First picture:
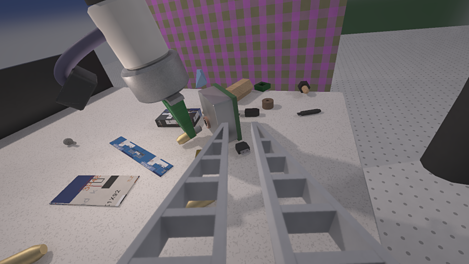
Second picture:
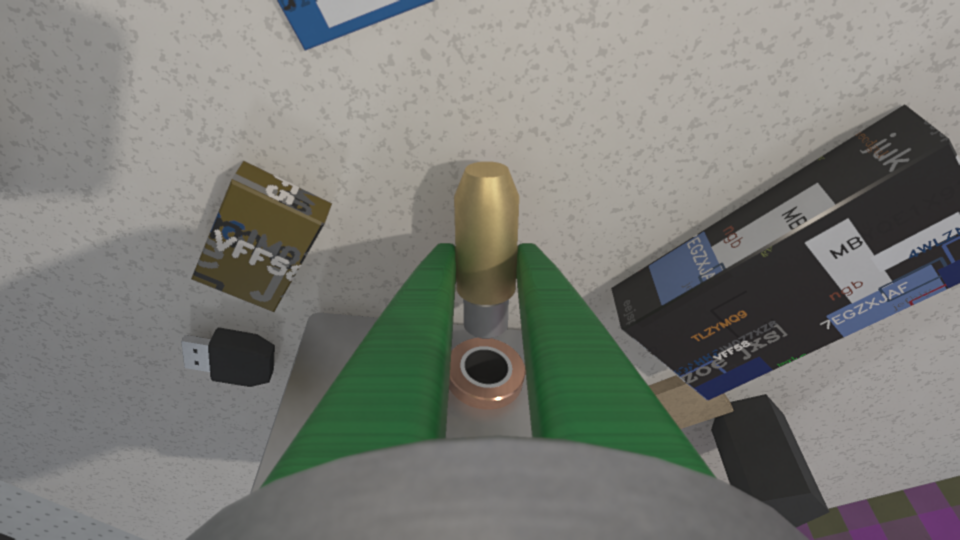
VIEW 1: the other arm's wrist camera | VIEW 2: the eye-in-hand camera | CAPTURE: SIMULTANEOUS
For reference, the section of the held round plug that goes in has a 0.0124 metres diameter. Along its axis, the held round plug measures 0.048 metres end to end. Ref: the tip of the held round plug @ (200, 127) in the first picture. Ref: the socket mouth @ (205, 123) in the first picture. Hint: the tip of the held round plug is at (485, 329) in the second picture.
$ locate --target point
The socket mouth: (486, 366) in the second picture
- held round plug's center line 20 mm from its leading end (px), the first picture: (191, 133)
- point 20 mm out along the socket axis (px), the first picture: (195, 126)
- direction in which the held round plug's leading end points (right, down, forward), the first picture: [0.78, -0.54, 0.31]
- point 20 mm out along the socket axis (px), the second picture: (496, 318)
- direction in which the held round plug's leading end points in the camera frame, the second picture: [0.00, 0.85, 0.53]
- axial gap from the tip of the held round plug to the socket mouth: 11.0 mm
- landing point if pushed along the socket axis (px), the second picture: (481, 354)
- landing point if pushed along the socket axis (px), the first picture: (206, 125)
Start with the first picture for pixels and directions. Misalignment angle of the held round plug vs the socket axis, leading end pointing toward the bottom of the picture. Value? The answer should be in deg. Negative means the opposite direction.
-12
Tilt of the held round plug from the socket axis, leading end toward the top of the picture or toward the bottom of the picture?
up
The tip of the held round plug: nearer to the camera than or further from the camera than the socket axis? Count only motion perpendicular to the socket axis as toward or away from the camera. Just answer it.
further
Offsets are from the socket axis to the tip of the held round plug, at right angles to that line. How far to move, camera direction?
0.8 mm toward the camera.
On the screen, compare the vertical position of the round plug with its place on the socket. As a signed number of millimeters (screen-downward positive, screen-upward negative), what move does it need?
-4.4 mm
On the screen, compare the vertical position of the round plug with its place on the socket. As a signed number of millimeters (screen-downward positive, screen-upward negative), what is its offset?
+4.4 mm
